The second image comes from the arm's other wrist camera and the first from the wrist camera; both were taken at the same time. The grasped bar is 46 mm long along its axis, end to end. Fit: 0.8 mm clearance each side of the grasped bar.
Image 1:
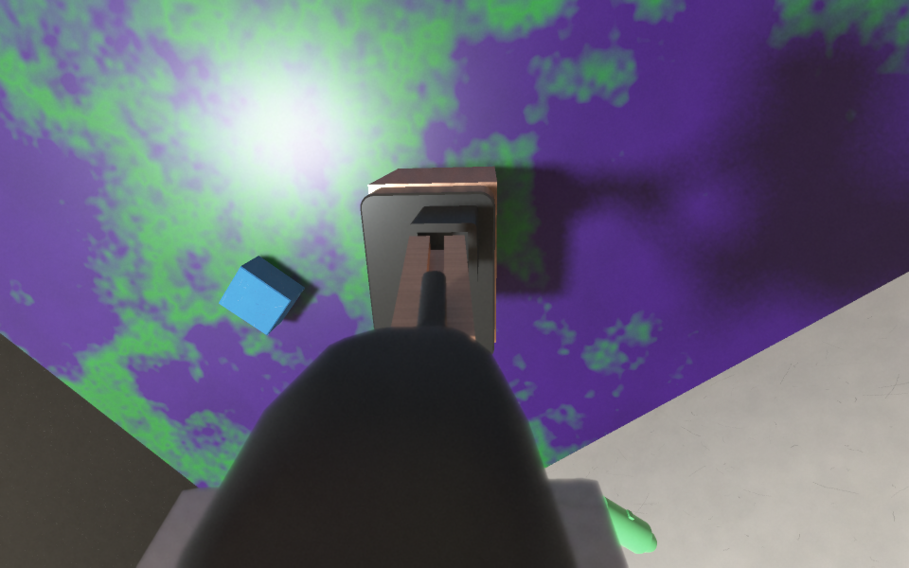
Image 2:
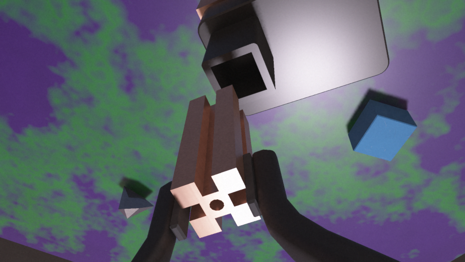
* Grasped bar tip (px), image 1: [437, 260]
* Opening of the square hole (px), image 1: [443, 256]
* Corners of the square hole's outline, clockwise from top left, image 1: [417, 232], [467, 231], [468, 279], [420, 279]
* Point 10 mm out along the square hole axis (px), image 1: [440, 266]
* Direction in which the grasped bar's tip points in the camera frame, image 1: [-0.02, -0.48, 0.88]
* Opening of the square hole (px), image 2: [239, 78]
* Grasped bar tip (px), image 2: [219, 112]
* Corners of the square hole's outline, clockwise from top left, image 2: [210, 67], [251, 51], [267, 89], [228, 102]
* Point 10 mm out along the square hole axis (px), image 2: [237, 91]
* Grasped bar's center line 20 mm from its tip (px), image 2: [218, 142]
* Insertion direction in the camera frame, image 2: [0.07, -0.59, 0.80]
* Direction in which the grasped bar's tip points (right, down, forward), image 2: [-0.02, -0.48, 0.88]
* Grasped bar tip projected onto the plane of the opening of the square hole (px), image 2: [225, 81]
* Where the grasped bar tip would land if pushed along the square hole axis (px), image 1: [445, 240]

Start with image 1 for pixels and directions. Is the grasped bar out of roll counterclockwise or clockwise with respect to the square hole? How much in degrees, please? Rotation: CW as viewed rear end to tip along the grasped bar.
1 degree clockwise

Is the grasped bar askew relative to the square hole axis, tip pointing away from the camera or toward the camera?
Toward

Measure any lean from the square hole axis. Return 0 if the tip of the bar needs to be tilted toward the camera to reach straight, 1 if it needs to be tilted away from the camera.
1

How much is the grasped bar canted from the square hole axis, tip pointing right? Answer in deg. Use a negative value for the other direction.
-7

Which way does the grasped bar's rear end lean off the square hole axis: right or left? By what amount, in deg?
7 degrees right

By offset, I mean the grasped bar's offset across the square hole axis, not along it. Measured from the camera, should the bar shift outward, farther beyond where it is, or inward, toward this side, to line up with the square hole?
Outward

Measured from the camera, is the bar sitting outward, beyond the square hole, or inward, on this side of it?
Inward
